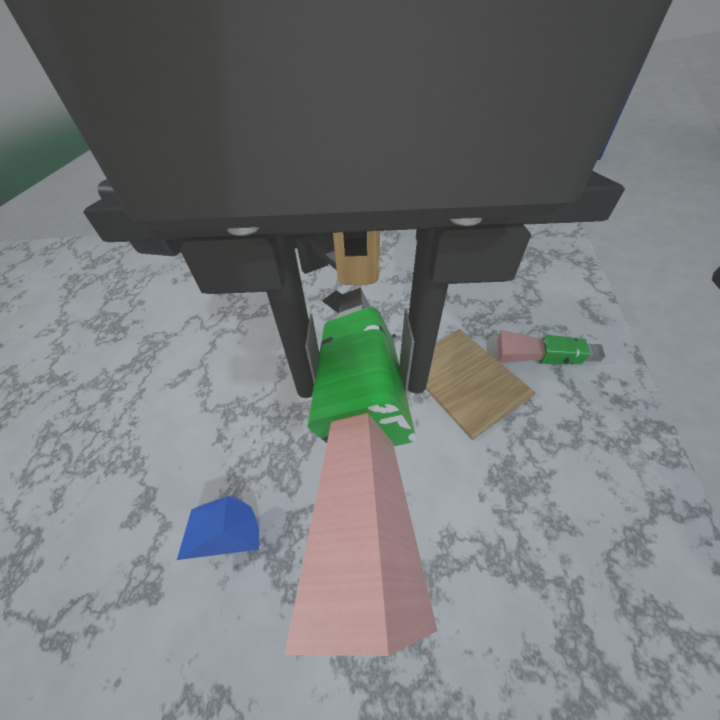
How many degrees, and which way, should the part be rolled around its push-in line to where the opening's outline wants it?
21° clockwise.
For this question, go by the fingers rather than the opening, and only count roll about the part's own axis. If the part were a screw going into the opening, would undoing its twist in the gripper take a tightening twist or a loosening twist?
It would take a tightening twist of 21 degrees.
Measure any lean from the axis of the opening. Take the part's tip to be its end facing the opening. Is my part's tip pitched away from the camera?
No.
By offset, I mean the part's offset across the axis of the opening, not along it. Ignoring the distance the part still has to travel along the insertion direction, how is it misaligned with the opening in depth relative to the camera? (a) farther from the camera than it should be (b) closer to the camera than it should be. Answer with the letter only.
a
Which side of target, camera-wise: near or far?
Far.
